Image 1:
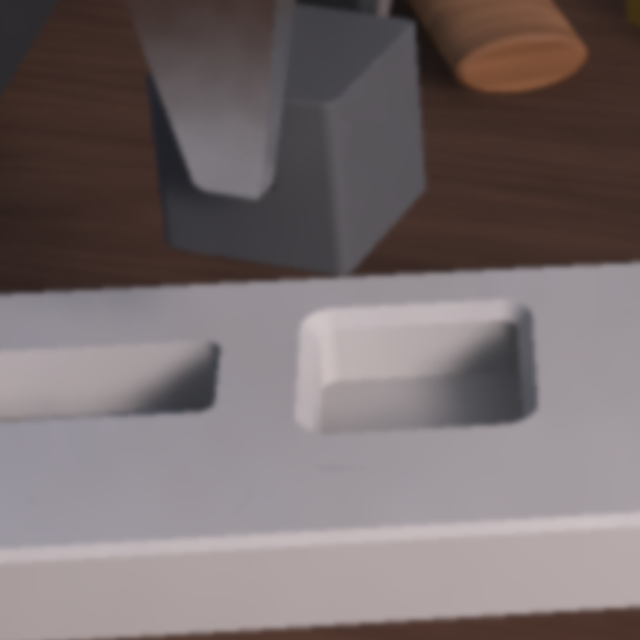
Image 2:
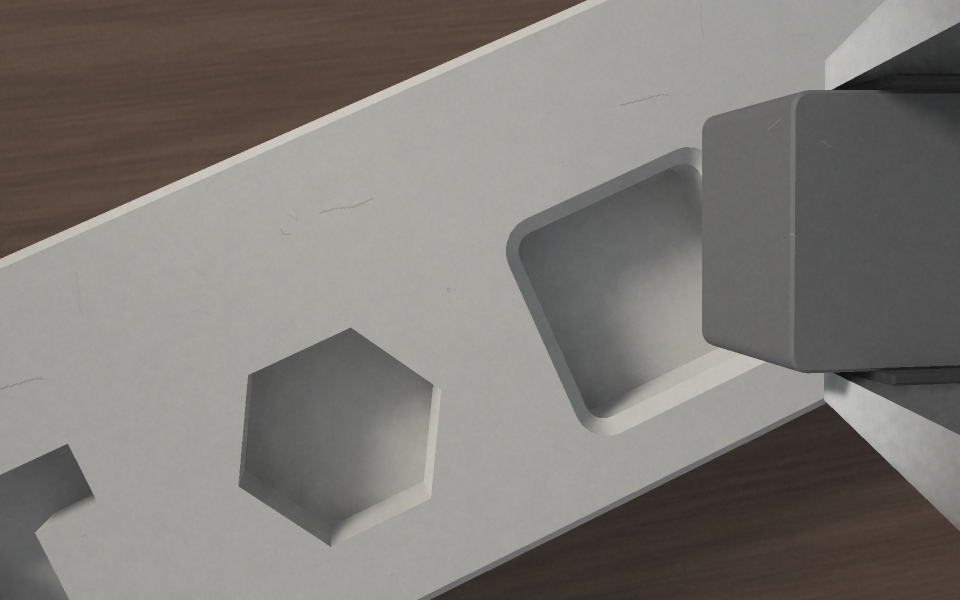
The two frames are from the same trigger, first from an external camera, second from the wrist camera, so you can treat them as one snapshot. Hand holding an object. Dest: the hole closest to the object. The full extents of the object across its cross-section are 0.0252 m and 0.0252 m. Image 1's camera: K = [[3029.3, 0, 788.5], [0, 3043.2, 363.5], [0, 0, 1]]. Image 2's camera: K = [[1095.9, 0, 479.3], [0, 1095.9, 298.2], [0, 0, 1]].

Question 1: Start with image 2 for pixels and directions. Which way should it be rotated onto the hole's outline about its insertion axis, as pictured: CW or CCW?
CCW

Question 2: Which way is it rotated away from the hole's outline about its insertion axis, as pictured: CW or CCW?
CW

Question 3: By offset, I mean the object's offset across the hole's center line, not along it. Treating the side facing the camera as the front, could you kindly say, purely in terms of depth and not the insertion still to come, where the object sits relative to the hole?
Behind it

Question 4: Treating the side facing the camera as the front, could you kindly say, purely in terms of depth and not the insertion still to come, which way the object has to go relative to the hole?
Toward the front

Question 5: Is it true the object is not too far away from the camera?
No

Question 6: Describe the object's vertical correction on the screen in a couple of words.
Move it down
